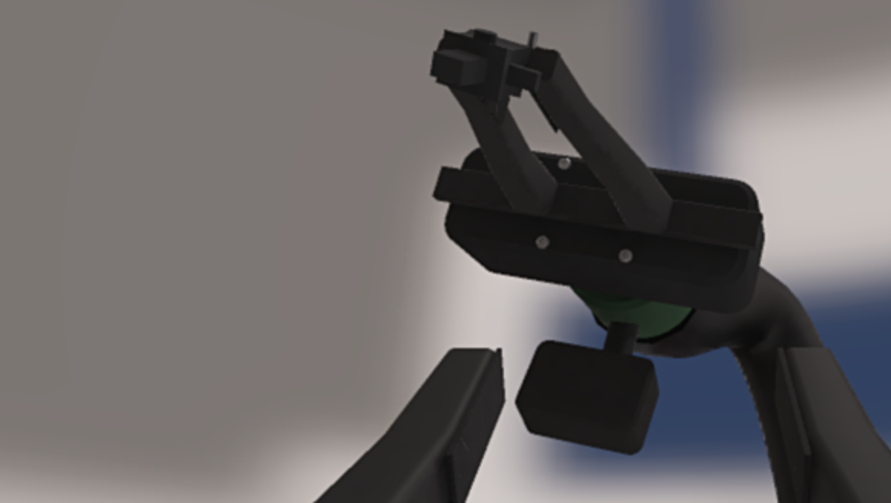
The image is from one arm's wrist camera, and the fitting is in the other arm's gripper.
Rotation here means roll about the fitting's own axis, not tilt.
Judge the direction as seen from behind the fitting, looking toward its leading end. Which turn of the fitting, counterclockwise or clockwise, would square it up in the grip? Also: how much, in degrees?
10° clockwise

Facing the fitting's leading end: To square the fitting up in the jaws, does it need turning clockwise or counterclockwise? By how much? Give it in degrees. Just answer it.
10° counterclockwise
